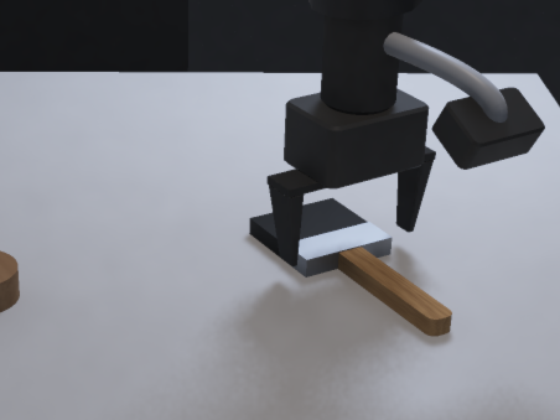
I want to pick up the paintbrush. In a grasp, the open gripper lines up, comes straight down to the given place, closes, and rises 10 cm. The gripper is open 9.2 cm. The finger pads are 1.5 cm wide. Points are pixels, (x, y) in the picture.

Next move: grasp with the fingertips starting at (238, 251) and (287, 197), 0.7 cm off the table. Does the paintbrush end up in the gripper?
No
